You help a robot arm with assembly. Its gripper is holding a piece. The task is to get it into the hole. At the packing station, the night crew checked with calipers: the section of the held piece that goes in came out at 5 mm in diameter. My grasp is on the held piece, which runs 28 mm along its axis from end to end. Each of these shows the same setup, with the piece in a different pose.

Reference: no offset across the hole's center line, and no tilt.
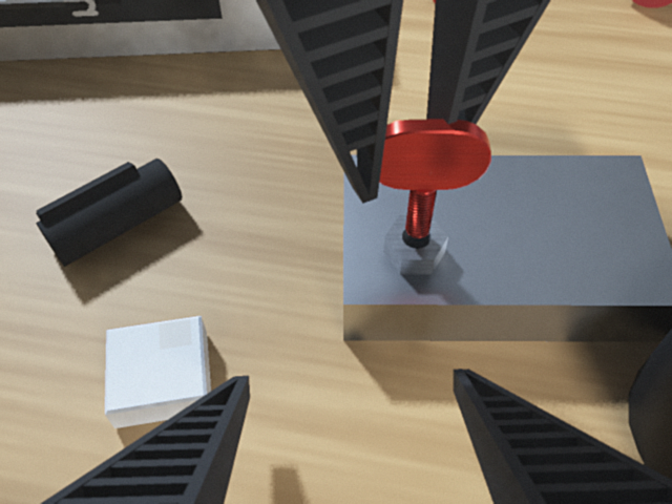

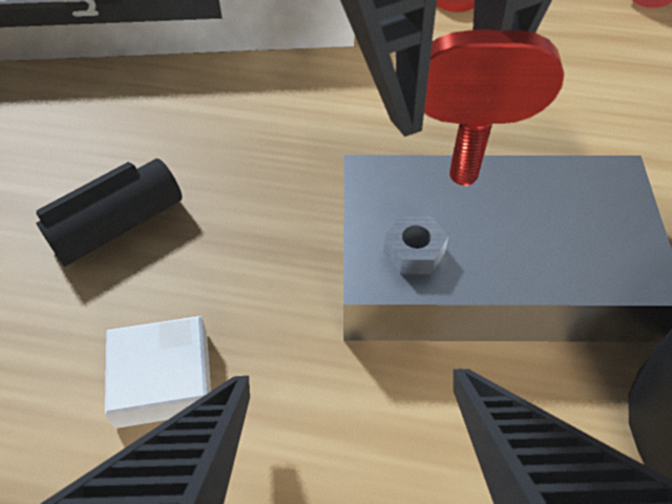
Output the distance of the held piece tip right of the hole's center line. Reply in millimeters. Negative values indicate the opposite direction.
+6.3
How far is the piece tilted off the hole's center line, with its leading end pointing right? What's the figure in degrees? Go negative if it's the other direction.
-1
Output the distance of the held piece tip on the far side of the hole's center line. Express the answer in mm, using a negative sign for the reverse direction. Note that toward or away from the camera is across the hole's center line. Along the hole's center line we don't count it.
-4.0
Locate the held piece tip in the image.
(463, 175)
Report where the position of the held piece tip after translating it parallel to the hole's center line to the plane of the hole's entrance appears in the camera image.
(445, 258)
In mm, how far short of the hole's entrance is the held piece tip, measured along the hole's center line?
24.6 mm

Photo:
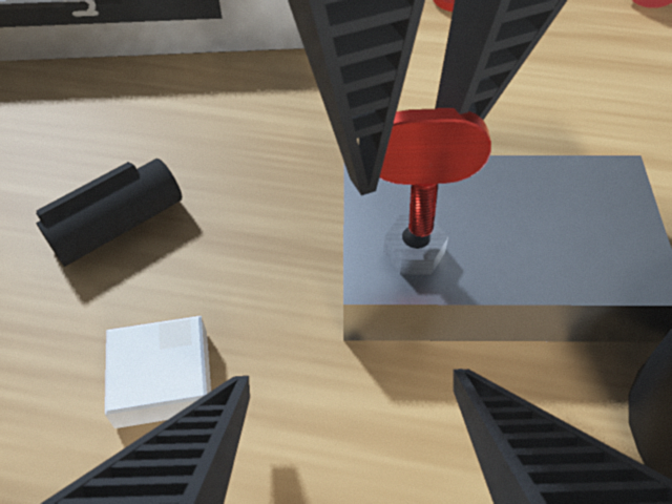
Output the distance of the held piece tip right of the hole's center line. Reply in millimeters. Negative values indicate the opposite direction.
+0.6
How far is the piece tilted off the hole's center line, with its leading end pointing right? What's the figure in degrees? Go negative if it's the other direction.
+3
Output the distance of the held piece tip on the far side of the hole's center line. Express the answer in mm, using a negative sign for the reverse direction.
-0.9
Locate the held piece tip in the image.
(421, 227)
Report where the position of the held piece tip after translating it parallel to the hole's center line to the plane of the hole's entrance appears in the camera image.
(419, 240)
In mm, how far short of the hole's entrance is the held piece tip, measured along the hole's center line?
4.5 mm

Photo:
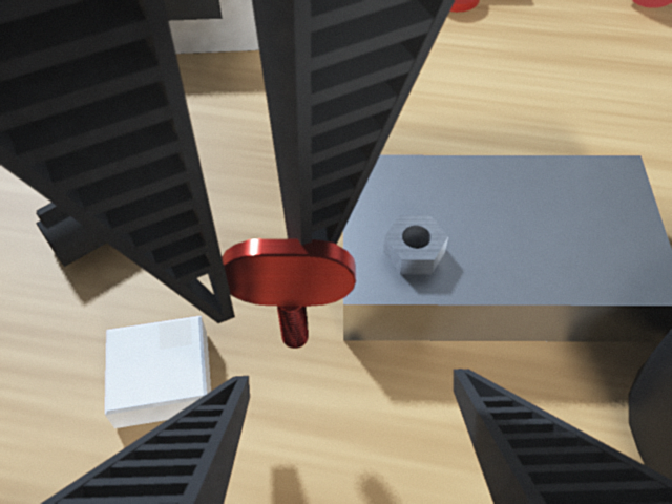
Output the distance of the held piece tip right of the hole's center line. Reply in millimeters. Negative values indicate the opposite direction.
-22.2
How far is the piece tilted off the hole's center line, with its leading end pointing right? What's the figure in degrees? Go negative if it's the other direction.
0
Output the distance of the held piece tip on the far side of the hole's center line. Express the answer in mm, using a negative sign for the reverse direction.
-23.9
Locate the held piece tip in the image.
(295, 337)
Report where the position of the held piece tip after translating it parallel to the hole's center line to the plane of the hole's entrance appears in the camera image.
(295, 339)
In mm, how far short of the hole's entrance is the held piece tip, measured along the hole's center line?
0.9 mm

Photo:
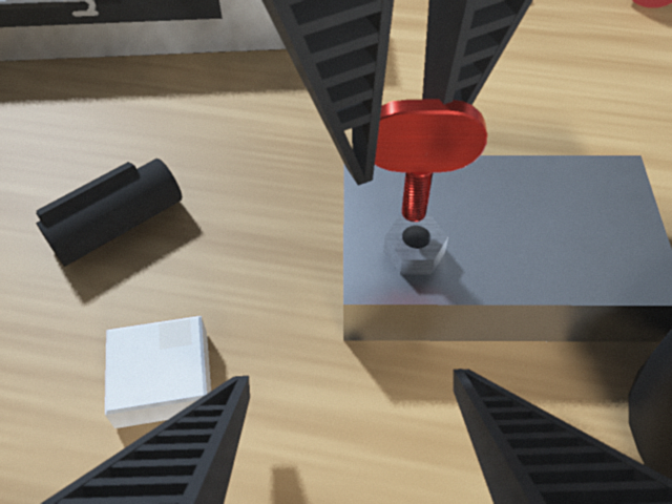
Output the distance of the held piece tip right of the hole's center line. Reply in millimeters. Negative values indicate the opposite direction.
-1.2
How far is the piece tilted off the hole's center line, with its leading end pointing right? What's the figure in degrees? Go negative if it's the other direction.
0
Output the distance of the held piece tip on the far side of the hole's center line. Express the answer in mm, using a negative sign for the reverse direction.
+1.8
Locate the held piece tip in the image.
(413, 212)
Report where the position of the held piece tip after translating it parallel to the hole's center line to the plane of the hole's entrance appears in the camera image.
(411, 228)
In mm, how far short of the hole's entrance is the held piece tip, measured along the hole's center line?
5.2 mm

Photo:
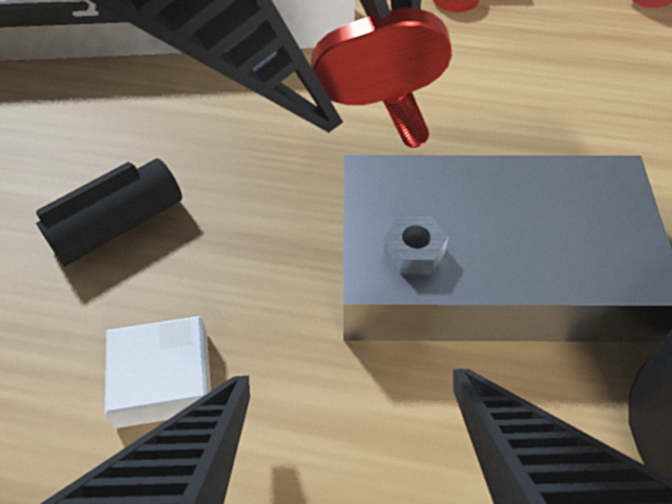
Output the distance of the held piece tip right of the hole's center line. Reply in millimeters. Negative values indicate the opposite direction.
-2.5
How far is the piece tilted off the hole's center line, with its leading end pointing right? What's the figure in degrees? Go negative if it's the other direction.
+19
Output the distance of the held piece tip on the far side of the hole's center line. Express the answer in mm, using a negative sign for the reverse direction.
+3.8
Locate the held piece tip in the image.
(416, 136)
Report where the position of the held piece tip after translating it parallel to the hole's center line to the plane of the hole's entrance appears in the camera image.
(405, 220)
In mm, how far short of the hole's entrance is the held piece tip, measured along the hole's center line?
24.0 mm

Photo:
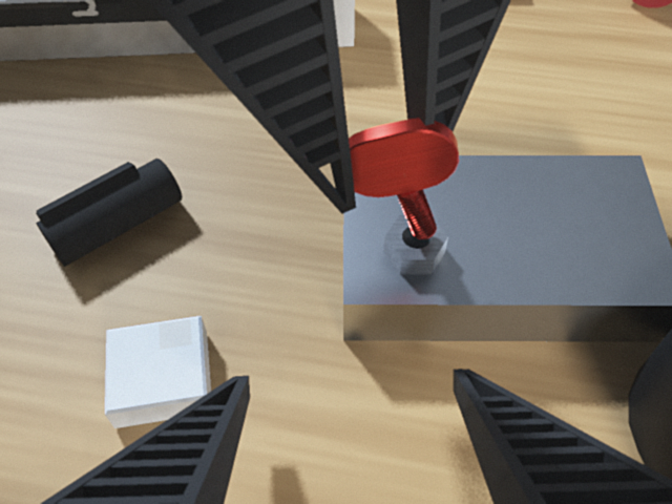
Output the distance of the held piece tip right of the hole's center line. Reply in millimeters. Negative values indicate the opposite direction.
+1.4
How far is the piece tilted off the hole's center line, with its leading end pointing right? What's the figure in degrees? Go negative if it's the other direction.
+19
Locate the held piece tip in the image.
(424, 230)
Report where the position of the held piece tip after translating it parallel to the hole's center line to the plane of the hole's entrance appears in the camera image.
(423, 236)
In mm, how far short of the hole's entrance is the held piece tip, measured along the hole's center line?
2.3 mm

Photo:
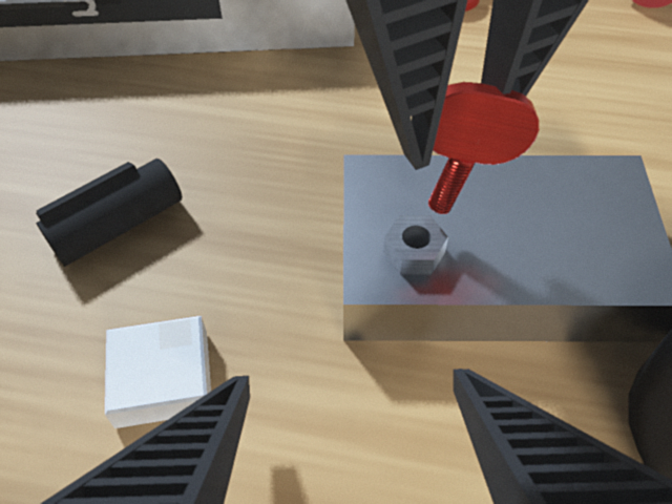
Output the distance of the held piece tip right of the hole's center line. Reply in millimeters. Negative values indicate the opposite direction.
+3.5
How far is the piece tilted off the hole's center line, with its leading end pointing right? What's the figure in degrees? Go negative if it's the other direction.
-13
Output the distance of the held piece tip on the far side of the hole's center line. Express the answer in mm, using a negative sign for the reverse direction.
+6.1
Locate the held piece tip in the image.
(439, 206)
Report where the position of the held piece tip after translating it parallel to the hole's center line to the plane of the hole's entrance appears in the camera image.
(437, 215)
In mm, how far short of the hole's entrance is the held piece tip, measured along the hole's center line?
3.1 mm
